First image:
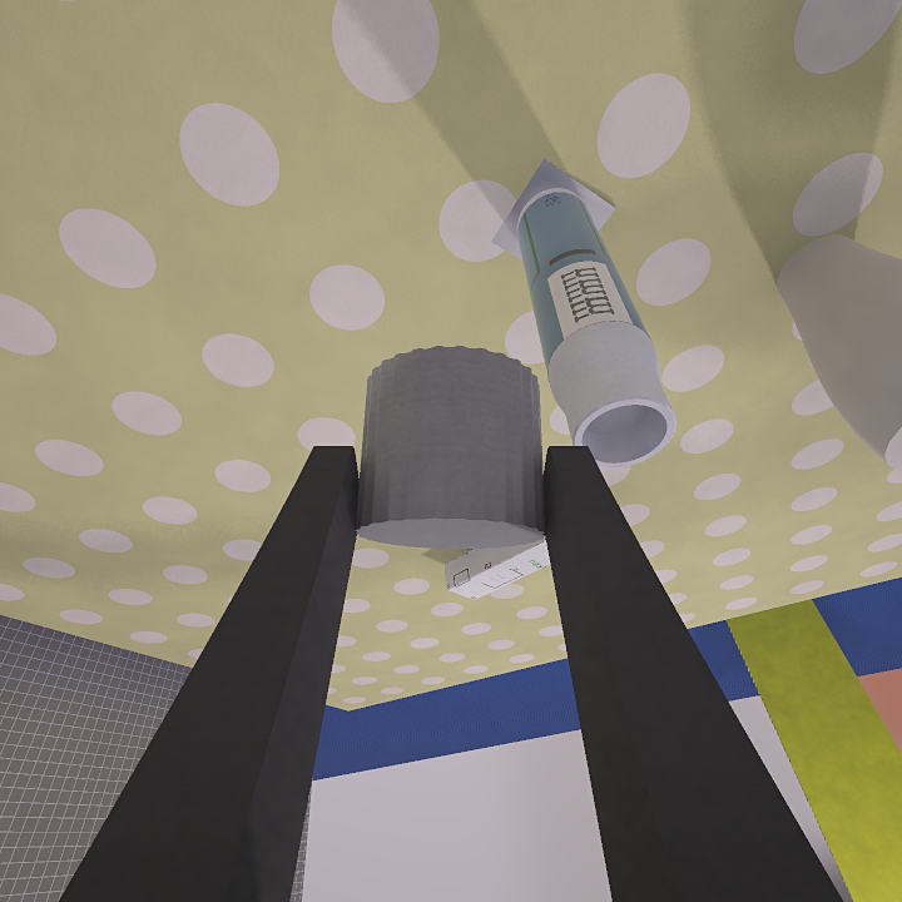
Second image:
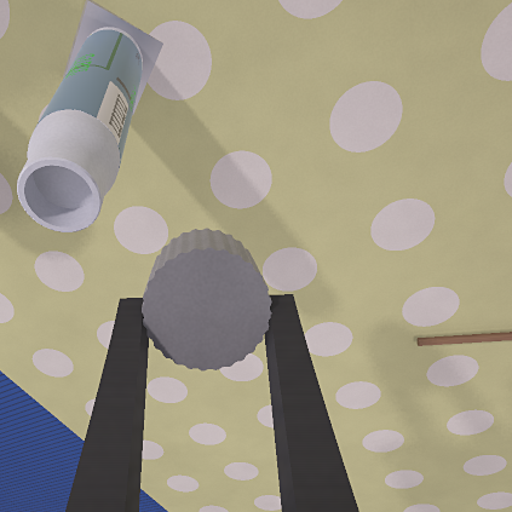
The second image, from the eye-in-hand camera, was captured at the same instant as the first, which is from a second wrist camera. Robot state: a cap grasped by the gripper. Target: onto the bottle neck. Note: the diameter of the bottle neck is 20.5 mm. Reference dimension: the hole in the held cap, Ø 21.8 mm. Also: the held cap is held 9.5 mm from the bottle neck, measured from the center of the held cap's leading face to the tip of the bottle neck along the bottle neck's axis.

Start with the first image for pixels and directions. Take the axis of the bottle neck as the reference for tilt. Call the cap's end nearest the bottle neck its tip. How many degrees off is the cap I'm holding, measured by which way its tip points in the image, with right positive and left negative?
8°
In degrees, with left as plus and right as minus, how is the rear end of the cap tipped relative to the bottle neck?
+8°
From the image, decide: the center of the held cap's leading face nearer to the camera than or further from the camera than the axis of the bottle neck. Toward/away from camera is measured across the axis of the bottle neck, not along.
Nearer
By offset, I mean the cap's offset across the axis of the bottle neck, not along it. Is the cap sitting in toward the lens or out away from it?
in
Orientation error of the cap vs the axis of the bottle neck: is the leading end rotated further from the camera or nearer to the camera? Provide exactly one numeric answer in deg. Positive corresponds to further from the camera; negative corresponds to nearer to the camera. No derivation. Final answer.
-23
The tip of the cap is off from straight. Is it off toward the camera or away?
toward
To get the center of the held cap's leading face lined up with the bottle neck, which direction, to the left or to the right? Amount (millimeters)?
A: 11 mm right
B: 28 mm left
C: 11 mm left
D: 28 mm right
D
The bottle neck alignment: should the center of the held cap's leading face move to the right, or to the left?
Right
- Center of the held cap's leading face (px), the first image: (453, 390)
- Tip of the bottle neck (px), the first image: (623, 435)
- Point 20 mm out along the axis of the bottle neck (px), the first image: (651, 516)
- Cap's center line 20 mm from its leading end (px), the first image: (450, 513)
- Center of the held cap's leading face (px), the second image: (204, 282)
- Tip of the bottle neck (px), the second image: (59, 197)
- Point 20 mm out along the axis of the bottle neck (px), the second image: (40, 246)
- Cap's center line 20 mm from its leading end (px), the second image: (206, 307)
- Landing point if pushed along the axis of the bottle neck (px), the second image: (203, 259)
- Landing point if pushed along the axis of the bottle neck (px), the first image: (452, 355)
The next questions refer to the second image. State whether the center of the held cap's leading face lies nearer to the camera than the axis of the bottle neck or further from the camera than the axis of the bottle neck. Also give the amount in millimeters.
Further, 10 mm
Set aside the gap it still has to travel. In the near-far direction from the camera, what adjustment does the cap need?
Move it nearer the camera.
